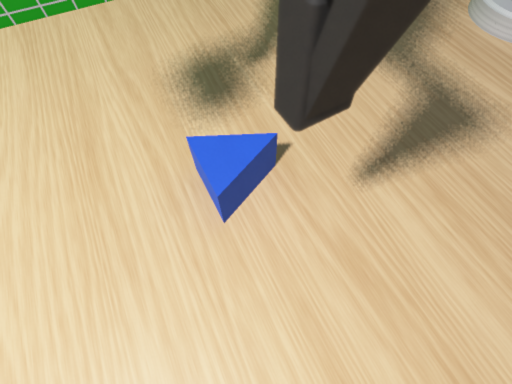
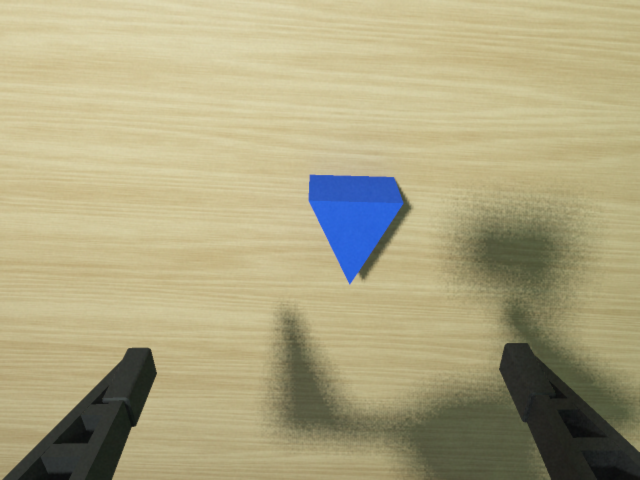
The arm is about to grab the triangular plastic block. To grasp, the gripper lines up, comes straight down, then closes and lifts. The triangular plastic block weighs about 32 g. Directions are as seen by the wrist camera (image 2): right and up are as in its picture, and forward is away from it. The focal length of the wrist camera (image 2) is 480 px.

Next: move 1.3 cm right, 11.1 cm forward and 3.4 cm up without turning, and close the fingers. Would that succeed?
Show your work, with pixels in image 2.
Open fingertips: [251, 244] and [447, 242]
Their height above the table: 1.7 cm
Way in: clear.
The fingers overlap it by 1.5 cm from their tips.
Width at the pads: 1.9 cm
Once gripped, the pads press on it about 25° from head-on.
Weight: about 32 g
Center of mass: [351, 216], 1.5 cm horizontally from the middle of where it's gripped
The pads can hold that.
Answer: Yes

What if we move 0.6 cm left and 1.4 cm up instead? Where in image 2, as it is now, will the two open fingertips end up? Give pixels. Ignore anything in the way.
[135, 313] and [481, 308]
